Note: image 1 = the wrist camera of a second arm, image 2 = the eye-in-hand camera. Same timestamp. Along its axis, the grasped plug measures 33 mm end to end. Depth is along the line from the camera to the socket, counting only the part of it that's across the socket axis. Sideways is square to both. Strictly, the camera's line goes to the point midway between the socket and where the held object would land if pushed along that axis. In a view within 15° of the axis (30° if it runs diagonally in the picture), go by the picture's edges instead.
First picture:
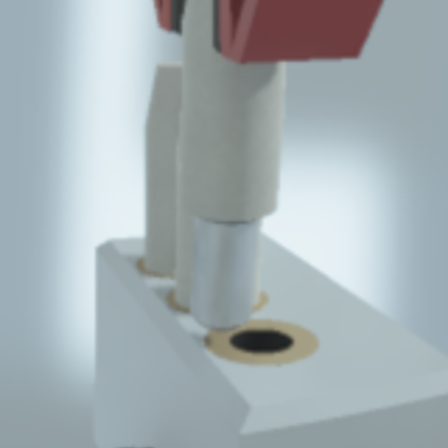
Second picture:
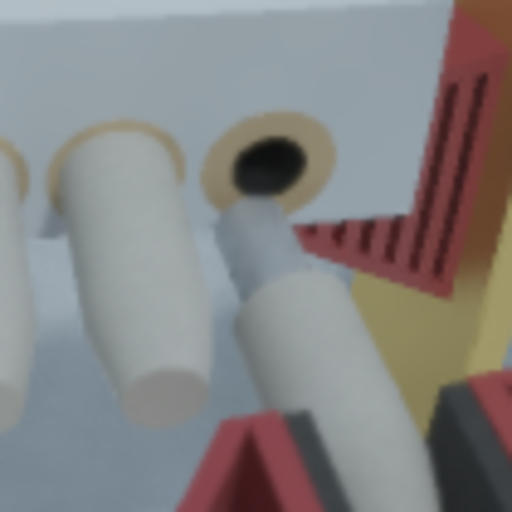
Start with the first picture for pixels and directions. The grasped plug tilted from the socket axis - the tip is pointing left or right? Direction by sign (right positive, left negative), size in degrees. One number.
-2

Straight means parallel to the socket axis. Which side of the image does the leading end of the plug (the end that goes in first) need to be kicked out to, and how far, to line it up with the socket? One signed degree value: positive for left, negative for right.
-2°

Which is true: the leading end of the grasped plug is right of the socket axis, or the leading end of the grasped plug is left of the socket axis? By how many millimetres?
3.8 mm left

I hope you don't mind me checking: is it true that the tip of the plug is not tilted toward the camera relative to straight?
Yes

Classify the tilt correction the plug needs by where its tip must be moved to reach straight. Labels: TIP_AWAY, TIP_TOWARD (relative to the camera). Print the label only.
TIP_TOWARD

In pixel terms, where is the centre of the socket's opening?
[261, 341]

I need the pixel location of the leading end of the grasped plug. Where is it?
[220, 321]

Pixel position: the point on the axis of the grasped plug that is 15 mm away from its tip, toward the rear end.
[230, 158]

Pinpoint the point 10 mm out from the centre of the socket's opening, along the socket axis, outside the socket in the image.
[266, 233]

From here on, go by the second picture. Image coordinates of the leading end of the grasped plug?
[245, 218]

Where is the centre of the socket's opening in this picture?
[268, 167]

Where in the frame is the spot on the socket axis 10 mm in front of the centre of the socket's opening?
[300, 255]

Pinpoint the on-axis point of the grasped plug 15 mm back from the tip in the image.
[309, 357]

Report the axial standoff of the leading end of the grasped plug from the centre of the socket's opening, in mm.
1.7

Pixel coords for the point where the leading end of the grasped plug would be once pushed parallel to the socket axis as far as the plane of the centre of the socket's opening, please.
[241, 204]

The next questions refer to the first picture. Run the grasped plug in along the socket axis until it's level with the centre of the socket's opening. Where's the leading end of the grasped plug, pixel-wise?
[219, 339]

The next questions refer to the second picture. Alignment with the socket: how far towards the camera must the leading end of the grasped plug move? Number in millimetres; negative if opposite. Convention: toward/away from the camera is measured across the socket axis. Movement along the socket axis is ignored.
2.5
